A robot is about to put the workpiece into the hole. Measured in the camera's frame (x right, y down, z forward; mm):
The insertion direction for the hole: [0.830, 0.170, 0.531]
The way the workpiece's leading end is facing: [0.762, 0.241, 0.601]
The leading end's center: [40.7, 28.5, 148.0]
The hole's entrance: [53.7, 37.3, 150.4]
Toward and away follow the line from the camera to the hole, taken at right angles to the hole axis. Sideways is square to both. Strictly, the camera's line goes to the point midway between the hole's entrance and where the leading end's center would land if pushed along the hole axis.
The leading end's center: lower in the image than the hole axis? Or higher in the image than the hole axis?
Higher
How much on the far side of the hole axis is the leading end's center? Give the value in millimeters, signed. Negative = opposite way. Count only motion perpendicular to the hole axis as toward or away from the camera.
4.2
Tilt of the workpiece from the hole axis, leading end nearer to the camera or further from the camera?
Further
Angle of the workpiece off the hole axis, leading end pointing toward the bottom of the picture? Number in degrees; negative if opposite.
4
